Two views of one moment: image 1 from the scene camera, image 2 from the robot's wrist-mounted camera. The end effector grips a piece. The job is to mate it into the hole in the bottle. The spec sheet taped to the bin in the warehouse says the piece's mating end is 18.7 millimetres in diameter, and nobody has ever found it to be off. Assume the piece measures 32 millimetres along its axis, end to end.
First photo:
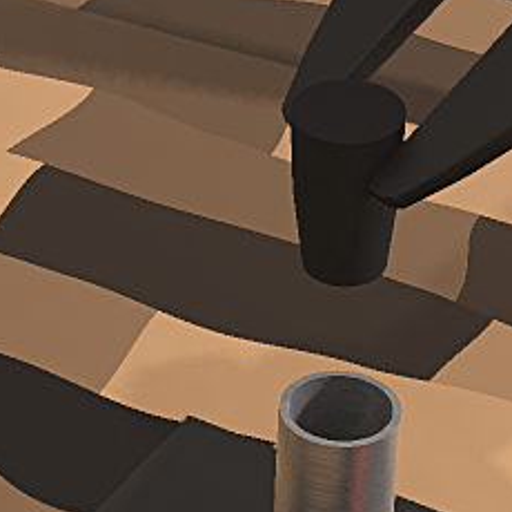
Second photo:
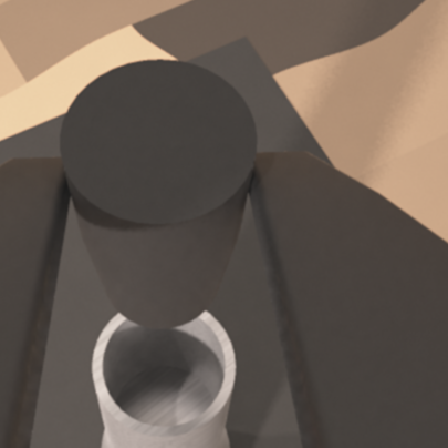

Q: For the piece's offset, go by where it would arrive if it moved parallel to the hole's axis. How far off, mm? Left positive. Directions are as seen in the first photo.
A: 1.0 mm
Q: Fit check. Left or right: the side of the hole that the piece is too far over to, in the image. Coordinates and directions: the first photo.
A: Left
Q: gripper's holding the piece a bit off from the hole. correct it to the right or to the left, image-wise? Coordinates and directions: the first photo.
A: to the right
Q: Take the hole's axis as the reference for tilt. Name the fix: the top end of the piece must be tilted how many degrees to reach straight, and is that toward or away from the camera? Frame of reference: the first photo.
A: 2 degrees away from the camera
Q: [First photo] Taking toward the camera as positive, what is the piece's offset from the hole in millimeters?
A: 0.9 mm
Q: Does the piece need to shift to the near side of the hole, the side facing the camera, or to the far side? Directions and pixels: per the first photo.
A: far
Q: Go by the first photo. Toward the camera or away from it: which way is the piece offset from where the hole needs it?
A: Toward
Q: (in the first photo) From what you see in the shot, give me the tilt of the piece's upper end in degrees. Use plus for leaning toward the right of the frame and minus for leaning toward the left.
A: -2°
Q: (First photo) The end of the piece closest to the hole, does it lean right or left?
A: It leans right.
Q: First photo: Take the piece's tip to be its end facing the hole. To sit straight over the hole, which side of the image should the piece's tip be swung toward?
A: Left
